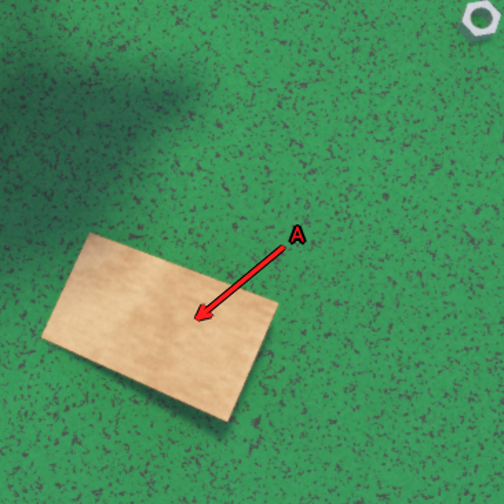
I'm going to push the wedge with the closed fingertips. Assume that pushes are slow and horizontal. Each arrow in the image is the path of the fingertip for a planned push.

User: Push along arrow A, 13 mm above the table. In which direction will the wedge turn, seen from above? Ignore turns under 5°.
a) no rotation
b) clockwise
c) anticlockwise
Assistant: a
